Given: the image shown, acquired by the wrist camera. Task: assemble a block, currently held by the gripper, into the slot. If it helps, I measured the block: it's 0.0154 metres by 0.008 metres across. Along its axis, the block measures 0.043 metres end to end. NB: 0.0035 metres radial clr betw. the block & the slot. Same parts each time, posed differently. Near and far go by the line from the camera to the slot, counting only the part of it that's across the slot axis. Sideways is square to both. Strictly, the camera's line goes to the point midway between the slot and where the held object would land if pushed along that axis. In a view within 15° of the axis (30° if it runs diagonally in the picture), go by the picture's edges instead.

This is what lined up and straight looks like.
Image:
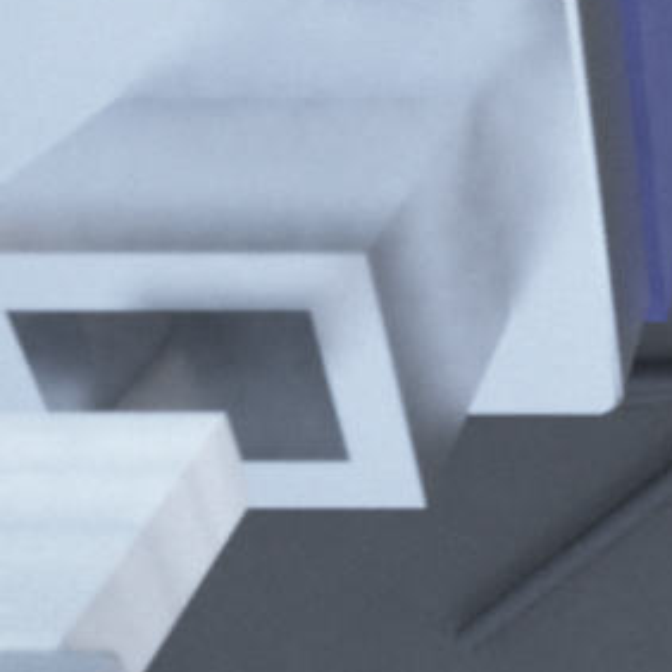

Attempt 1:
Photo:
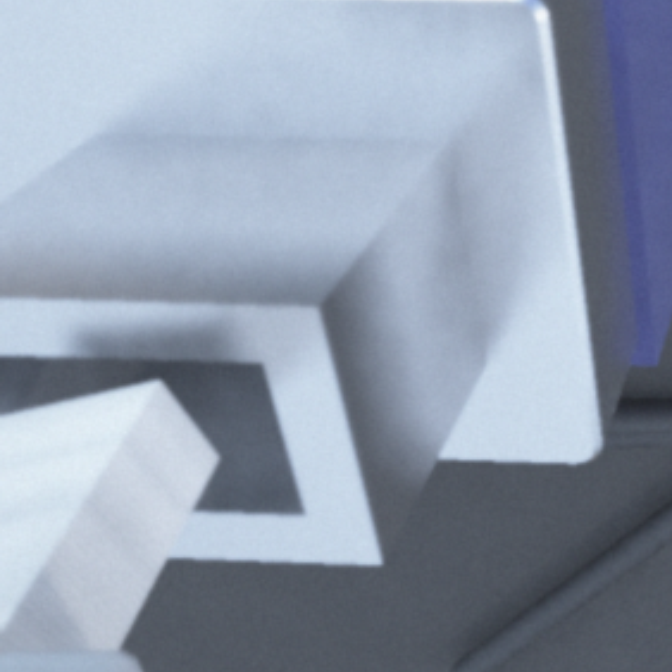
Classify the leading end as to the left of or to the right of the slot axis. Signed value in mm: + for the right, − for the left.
-2.6
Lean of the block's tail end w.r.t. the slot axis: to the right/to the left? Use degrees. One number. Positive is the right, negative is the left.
9
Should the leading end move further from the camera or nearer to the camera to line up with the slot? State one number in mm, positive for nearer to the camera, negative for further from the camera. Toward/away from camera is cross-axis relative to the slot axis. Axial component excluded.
-2.6
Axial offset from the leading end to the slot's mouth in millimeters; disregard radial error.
3.4 mm

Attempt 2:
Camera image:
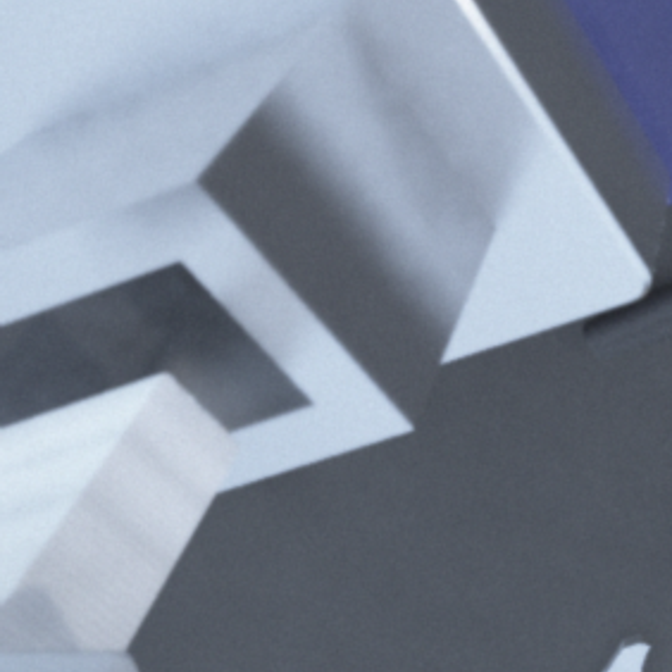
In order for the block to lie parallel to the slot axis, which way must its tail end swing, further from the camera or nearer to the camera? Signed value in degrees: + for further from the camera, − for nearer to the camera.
0
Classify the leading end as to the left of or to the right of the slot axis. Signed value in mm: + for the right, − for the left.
2.0
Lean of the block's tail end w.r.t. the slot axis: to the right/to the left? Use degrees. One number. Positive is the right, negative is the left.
0
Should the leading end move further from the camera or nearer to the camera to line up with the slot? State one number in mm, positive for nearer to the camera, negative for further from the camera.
1.0
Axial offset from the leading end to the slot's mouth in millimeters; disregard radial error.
2.8 mm

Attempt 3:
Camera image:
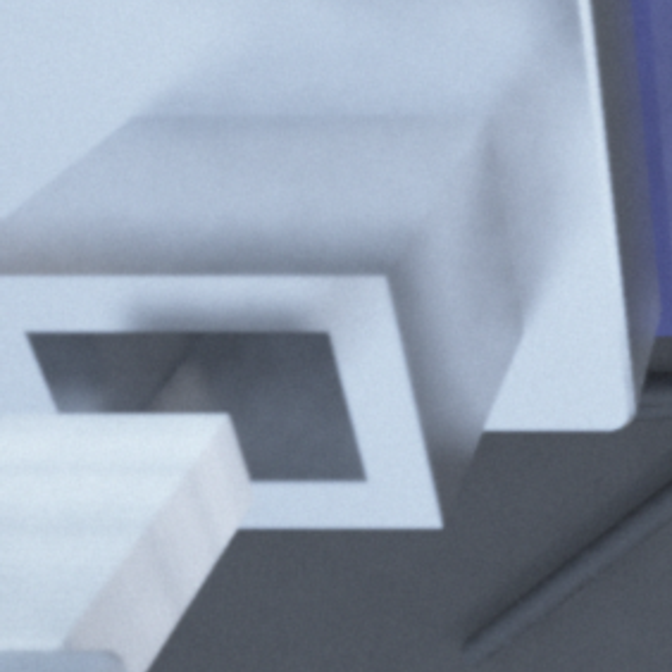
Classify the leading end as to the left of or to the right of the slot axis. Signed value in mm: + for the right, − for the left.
-1.8
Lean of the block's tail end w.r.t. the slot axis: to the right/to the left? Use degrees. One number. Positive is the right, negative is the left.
0
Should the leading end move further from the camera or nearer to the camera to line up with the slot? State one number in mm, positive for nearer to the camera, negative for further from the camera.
-0.4
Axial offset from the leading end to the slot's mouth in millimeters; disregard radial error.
5.2 mm

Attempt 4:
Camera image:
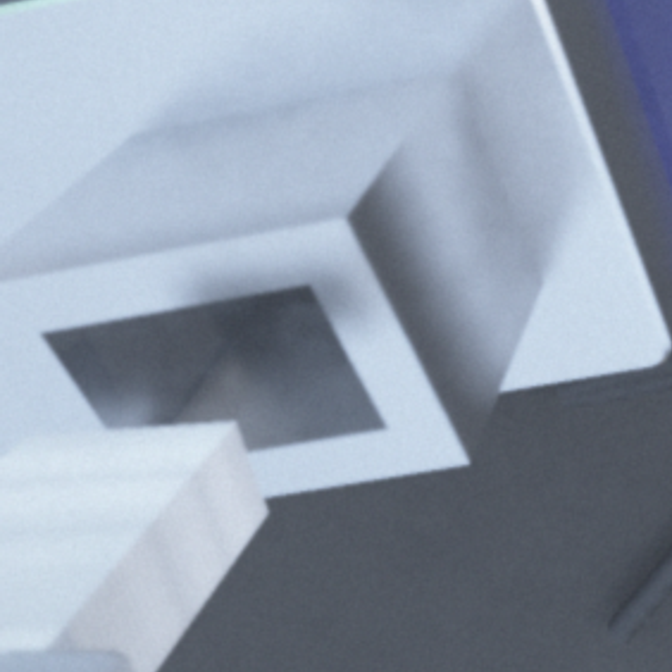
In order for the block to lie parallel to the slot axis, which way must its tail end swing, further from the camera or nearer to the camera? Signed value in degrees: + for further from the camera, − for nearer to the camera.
3
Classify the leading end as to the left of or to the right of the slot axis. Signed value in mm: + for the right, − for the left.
0.0
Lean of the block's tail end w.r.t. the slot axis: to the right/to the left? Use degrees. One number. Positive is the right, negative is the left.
-5
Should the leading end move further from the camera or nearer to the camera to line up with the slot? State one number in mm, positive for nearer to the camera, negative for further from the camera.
-0.3
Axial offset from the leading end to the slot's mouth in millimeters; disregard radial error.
8.4 mm

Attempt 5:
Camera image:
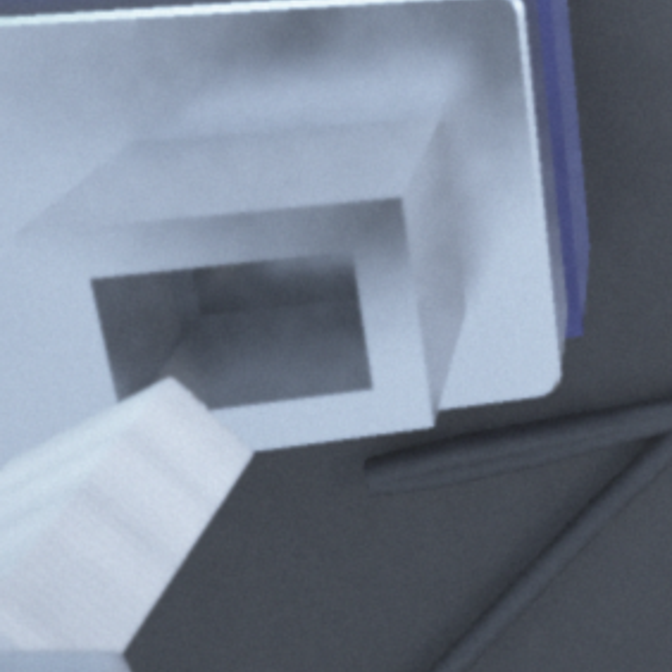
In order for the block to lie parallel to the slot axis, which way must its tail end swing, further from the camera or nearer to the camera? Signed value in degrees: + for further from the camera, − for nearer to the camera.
-15
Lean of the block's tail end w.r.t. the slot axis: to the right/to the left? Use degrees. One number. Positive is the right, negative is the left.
-4
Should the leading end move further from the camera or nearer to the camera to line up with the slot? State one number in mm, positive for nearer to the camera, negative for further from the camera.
-6.4
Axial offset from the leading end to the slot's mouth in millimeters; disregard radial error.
25.7 mm

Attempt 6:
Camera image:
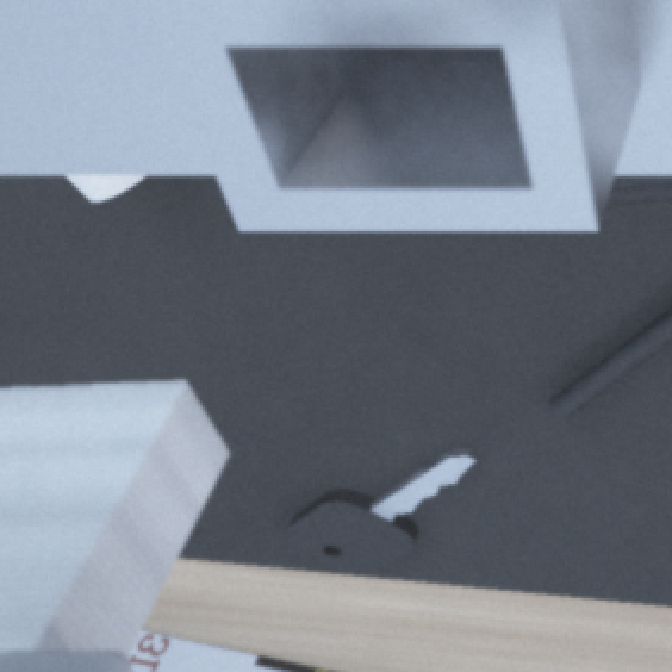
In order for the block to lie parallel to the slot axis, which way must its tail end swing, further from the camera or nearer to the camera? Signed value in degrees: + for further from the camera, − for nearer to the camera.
-1
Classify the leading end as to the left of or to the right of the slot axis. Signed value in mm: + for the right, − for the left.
-5.2
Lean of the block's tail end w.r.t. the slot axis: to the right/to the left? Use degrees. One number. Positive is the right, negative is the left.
3
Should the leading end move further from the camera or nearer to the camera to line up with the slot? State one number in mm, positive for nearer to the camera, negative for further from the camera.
13.8
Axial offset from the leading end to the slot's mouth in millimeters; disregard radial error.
23.3 mm

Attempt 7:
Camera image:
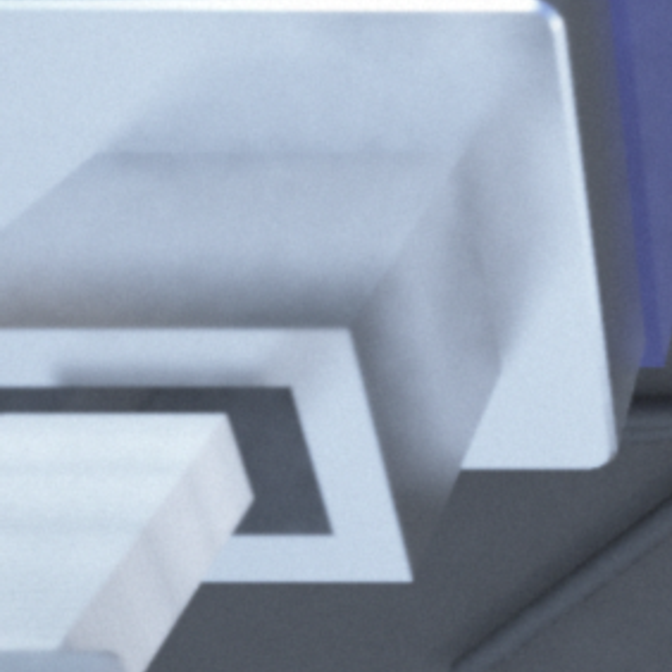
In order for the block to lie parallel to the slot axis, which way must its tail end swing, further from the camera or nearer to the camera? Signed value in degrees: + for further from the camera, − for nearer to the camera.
0
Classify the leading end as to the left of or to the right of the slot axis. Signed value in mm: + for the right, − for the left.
-2.0
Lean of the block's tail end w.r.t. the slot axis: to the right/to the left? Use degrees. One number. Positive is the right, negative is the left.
0
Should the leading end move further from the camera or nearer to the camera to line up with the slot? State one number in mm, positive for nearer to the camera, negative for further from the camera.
-2.4
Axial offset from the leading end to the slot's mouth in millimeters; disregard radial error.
1.5 mm
